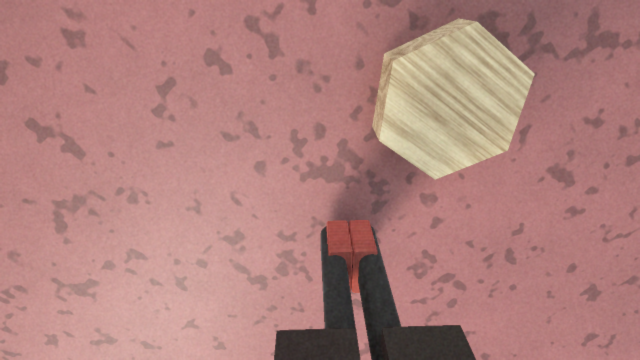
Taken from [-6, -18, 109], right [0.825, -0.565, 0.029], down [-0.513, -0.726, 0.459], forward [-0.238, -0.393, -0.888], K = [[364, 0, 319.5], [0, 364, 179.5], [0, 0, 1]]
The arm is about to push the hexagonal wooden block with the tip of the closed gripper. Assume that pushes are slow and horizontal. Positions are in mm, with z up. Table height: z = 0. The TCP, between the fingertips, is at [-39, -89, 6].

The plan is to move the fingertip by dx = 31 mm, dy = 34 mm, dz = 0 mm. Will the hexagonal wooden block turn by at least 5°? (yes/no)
yes
